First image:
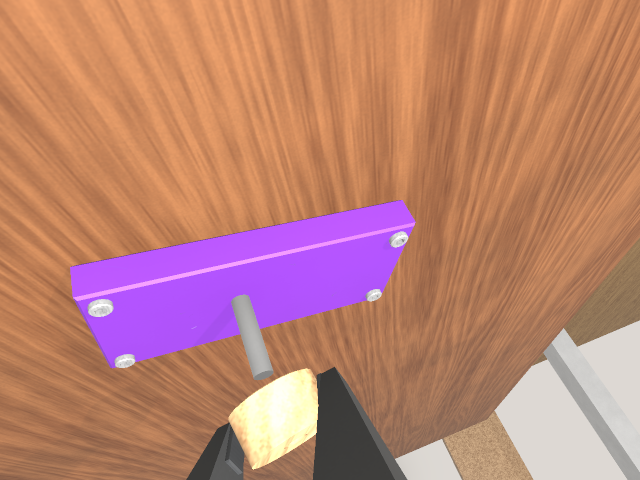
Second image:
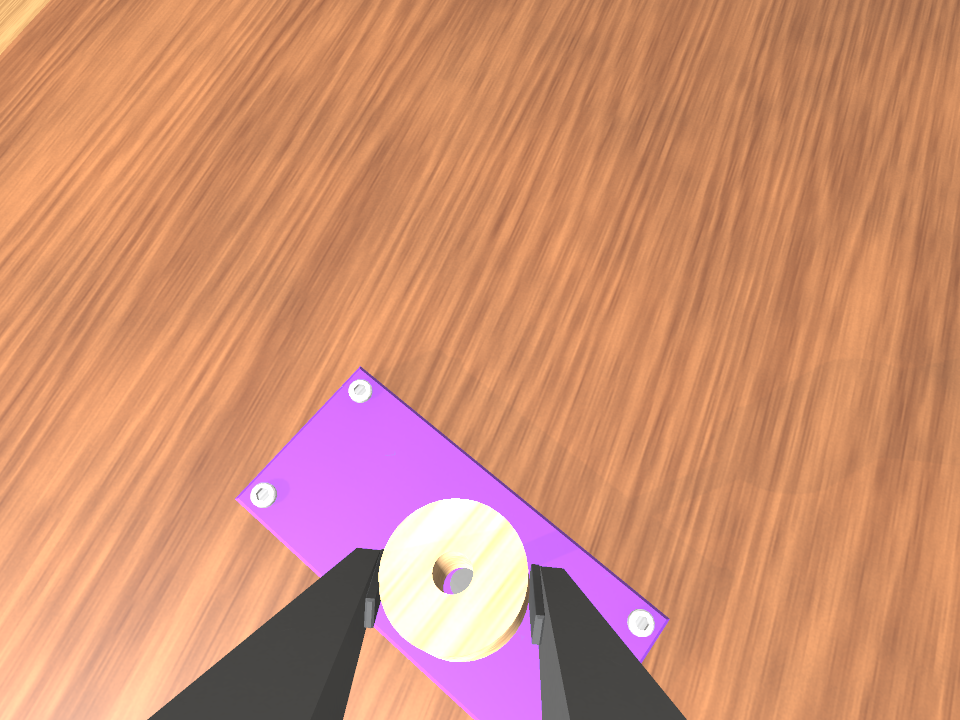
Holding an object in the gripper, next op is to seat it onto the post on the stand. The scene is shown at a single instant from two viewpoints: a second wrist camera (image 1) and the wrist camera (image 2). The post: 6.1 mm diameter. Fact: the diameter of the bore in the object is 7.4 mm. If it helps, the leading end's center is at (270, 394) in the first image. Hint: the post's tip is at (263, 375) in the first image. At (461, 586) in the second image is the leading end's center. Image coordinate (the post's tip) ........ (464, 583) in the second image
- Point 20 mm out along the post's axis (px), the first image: (284, 443)
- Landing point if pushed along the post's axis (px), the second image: (461, 586)
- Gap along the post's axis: 6 mm
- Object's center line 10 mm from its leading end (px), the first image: (287, 426)
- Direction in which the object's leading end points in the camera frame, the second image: [0.09, 0.50, 0.86]

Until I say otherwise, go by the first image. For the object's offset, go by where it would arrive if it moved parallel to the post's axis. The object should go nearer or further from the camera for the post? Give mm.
Further, 1 mm.

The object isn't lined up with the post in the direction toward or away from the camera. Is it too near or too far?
Too near

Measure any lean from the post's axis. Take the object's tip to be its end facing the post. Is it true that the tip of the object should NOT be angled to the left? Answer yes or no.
yes

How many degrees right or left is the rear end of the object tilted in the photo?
10.9° right.
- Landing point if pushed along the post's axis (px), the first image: (264, 374)

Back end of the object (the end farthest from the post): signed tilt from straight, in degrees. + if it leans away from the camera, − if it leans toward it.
4.9°

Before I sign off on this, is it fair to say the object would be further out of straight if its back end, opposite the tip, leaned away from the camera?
Yes
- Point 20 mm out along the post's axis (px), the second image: (465, 583)
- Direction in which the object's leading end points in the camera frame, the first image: [-0.51, -0.75, 0.42]
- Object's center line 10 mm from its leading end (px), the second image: (455, 577)

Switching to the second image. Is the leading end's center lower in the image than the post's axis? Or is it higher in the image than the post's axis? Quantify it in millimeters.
1 mm lower
